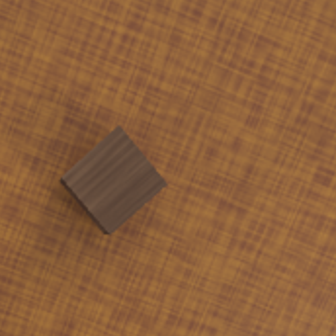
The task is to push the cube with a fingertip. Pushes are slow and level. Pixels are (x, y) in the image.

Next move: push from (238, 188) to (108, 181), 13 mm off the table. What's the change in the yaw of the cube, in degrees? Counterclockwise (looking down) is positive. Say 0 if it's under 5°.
0
